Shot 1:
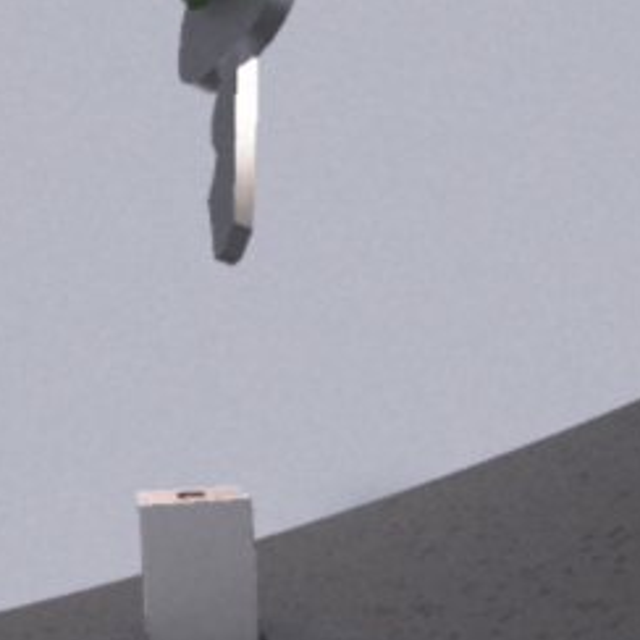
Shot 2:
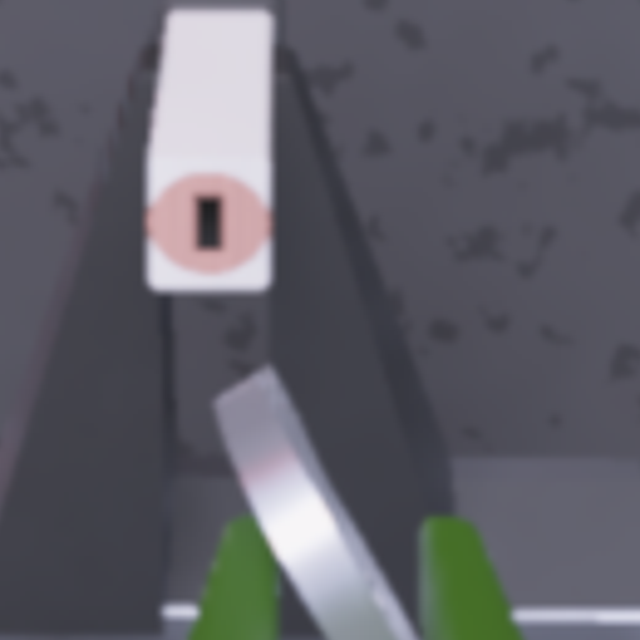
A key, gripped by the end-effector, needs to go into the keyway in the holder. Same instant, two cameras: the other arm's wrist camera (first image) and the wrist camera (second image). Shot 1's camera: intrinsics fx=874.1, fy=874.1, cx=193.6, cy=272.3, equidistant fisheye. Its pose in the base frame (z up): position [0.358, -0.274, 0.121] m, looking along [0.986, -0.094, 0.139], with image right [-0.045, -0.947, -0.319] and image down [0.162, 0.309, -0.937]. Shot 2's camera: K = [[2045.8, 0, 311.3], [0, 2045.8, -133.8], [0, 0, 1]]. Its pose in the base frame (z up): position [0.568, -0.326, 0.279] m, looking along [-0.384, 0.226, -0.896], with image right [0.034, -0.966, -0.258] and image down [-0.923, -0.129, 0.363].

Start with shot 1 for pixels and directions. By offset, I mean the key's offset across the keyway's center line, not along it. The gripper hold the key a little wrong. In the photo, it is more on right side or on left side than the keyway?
Right side
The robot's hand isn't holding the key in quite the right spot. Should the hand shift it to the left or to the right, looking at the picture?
It should shift it to the left.
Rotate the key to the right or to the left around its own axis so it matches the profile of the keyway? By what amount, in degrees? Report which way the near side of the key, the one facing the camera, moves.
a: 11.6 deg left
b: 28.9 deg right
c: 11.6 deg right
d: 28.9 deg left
d
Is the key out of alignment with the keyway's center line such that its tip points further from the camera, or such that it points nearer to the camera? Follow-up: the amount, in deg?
nearer, 21.0 deg
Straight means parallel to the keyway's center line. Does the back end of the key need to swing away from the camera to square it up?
No
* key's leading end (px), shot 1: (227,259)
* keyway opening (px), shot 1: (191,494)
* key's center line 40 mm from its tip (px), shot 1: (235,17)
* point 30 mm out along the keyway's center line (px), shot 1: (175,229)
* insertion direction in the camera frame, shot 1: [0.06, 0.99, -0.16]
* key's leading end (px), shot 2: (262,382)
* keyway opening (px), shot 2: (208,223)
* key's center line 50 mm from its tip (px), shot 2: (351,605)
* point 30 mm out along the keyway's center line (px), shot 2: (194,411)
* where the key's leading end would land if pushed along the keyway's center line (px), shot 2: (266,221)
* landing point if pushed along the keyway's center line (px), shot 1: (242,490)
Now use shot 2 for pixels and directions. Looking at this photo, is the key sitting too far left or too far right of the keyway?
It's sitting too far right.
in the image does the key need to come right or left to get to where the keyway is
left
